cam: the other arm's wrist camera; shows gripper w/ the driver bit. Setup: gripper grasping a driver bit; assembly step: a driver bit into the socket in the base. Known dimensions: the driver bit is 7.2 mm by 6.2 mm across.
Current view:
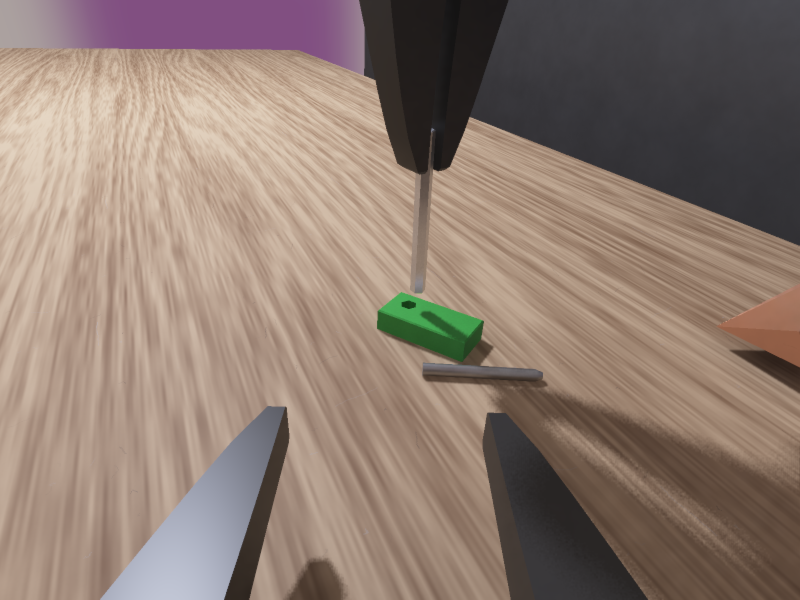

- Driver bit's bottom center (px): [417, 290]
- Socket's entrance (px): [408, 304]
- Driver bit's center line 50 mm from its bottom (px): [423, 189]
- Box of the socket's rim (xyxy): [401, 300, 415, 308]
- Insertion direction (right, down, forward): [-0.05, 0.85, 0.53]
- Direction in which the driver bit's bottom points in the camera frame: [-0.02, 0.83, 0.56]
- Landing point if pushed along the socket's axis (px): [416, 307]
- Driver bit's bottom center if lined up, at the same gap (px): [410, 287]
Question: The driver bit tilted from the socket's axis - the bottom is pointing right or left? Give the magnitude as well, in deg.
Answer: Right, 1 degree
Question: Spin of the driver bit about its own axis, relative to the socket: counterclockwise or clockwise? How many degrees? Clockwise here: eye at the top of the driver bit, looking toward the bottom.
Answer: Can't tell exactly from this view: somewhere between 30 degrees clockwise and 0 degrees. A closer look or another angle would help.
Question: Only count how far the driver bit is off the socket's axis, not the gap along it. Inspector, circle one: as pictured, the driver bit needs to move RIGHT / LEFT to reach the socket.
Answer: Left
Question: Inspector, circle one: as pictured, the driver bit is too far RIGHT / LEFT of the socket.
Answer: Right
